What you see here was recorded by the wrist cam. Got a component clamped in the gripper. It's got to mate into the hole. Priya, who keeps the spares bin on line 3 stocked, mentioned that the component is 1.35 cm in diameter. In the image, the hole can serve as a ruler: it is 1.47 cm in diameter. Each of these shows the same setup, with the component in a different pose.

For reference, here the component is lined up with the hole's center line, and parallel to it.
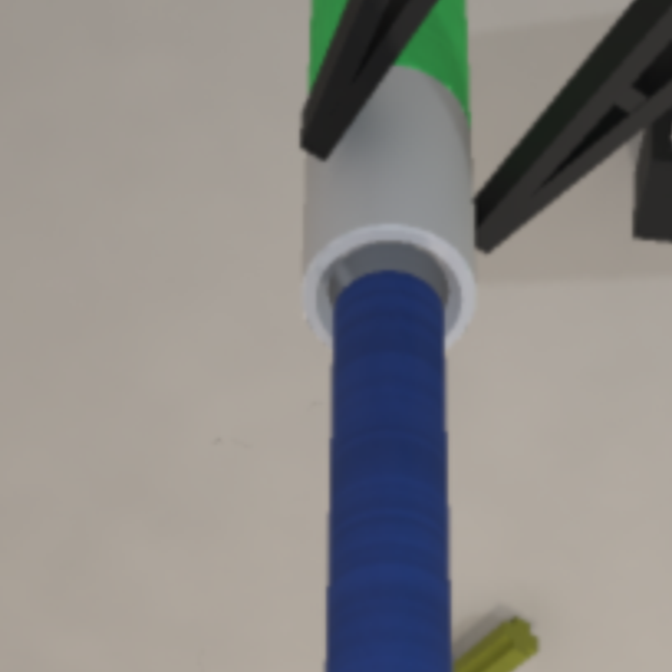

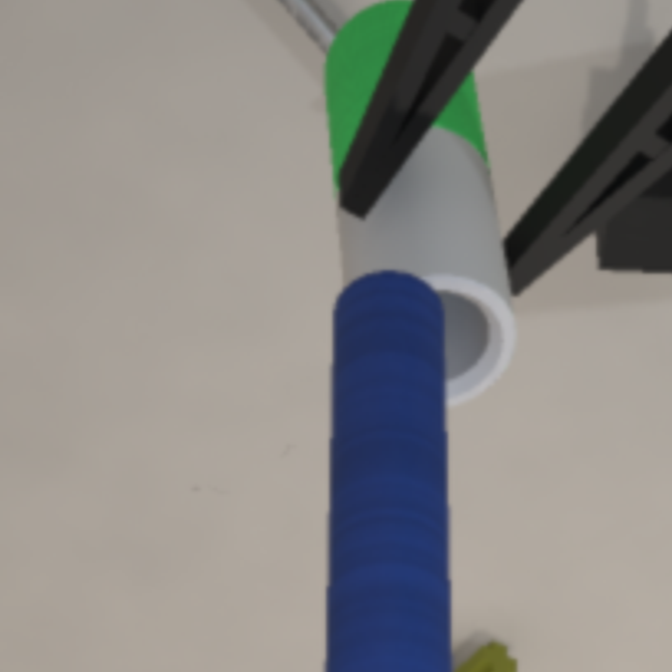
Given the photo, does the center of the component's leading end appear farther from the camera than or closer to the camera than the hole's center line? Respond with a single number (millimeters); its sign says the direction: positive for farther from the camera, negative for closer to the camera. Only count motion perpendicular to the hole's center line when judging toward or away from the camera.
-8.8
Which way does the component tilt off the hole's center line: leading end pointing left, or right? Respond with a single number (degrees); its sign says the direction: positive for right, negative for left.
+5
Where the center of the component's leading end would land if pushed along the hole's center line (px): x=387, y=297

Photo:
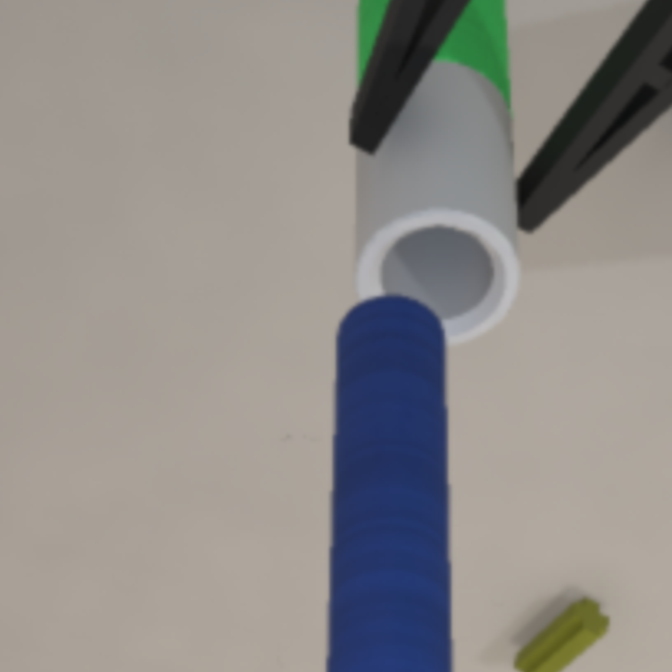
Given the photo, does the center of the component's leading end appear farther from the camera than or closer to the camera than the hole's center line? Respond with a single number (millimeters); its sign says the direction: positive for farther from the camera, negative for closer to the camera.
-2.9
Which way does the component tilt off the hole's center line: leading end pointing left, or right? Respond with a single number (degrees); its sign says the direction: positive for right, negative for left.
0
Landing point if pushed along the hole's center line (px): x=390, y=266

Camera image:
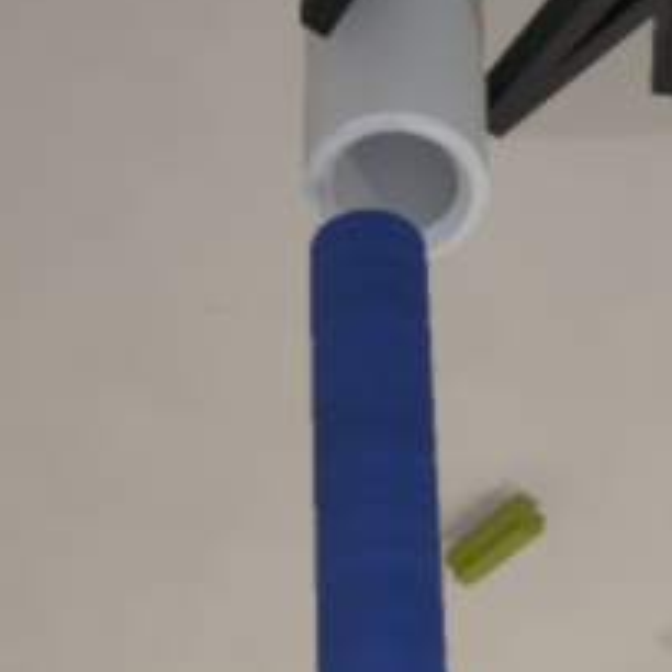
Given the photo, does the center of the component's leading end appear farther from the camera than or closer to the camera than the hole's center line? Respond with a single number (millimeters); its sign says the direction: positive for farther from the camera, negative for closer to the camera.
+1.4
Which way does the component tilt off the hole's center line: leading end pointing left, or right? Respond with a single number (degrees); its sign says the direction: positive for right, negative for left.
-2
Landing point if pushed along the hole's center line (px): x=367, y=205

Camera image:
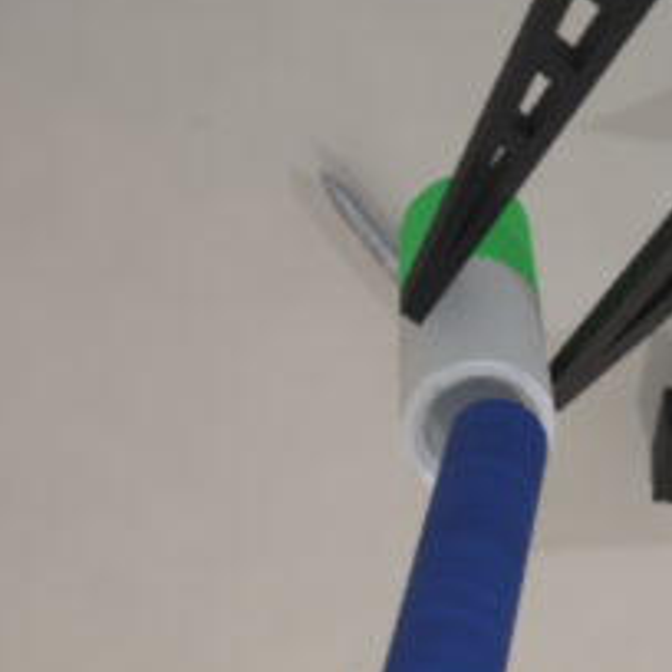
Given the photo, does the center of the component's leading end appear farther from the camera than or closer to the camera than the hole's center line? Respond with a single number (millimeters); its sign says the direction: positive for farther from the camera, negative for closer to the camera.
-2.4
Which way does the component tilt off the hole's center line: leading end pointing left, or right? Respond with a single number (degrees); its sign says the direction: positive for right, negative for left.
+10
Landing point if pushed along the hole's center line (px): x=496, y=416

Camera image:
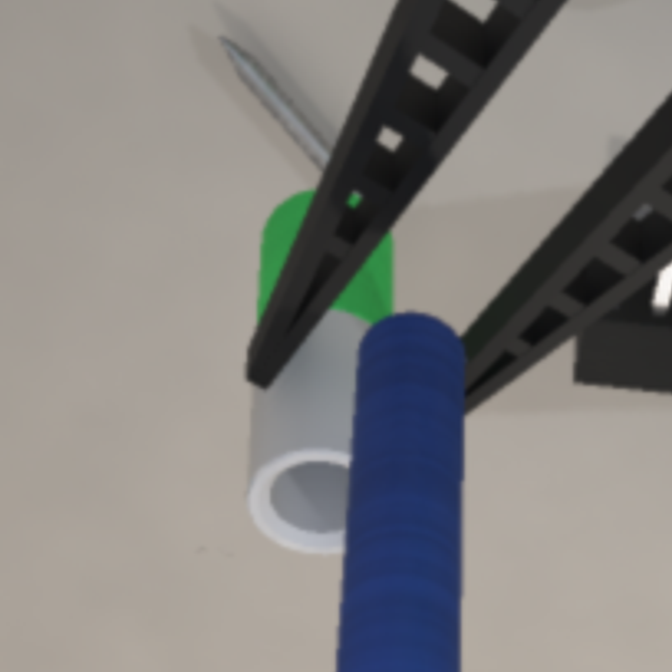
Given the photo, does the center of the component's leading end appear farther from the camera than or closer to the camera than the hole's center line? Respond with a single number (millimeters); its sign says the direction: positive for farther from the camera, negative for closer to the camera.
-28.3
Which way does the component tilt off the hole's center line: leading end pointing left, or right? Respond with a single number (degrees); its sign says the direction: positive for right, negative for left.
+2
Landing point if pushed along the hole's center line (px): x=411, y=349

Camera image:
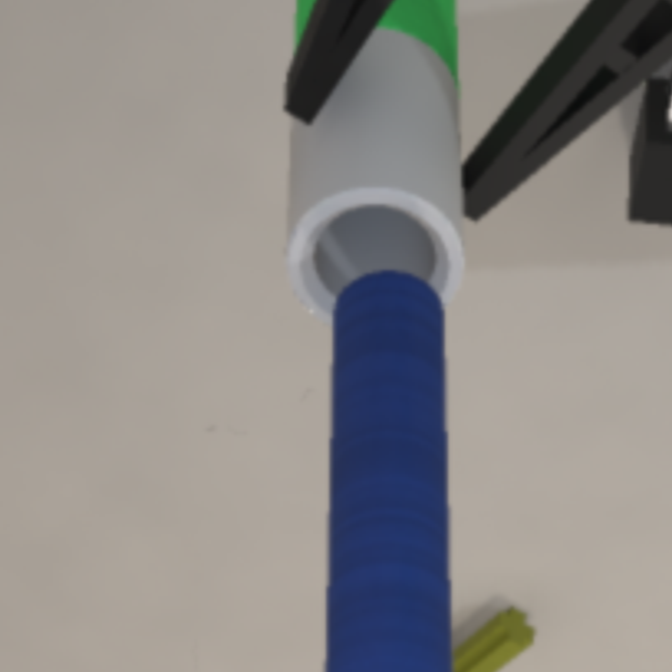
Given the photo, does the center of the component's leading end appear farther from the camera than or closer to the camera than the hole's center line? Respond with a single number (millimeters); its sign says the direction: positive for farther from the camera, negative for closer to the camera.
+3.6
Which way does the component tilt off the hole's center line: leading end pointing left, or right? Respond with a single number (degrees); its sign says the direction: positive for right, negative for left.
0
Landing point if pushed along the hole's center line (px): x=388, y=293
